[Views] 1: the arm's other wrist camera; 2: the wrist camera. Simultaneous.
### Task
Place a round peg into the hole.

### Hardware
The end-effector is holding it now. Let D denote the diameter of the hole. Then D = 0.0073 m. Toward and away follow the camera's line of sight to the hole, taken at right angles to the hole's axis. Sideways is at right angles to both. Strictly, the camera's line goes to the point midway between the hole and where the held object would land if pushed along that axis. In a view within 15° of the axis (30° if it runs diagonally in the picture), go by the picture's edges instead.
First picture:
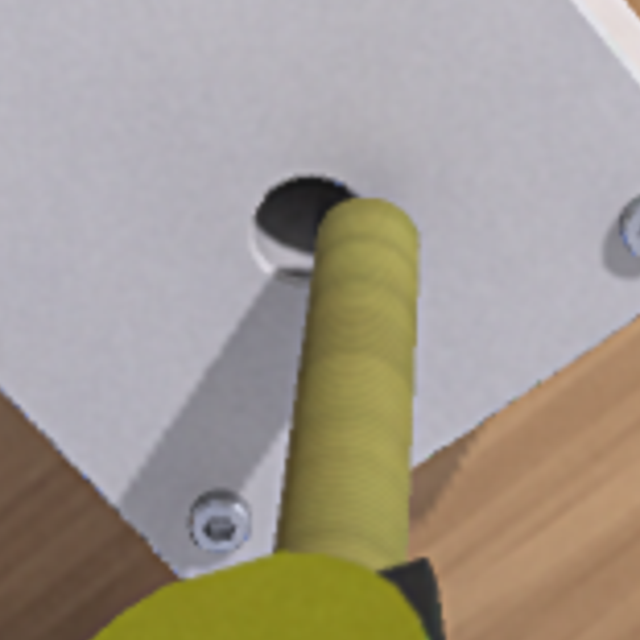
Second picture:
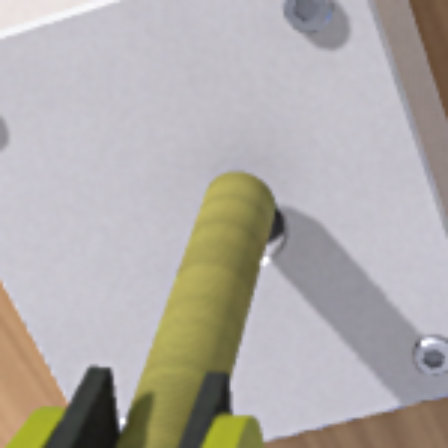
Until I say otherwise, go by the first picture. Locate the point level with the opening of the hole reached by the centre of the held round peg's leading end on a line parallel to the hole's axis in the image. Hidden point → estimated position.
[367, 217]

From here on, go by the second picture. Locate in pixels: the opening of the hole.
[245, 227]

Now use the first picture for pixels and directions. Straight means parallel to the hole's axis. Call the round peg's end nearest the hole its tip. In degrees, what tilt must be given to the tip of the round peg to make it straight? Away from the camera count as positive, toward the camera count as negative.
+2°

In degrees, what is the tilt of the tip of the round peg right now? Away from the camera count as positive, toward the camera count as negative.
-2°

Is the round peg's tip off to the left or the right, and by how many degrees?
The right, 6°

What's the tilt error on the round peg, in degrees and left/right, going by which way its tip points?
6° right

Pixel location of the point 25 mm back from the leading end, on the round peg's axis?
[343, 512]

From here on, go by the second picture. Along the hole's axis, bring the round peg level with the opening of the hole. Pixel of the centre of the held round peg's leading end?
[245, 189]

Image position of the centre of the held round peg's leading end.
[241, 198]

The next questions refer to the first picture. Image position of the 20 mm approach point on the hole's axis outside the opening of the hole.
[319, 425]

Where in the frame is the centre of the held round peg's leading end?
[369, 234]

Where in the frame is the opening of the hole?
[309, 231]

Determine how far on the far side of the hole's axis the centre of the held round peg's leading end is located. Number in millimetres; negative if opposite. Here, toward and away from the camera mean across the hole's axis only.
-0.7

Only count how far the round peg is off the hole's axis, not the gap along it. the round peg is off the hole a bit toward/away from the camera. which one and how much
toward, 0.7 mm

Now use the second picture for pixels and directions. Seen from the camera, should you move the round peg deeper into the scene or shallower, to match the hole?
Deeper

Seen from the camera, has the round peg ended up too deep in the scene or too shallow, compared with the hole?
Too shallow
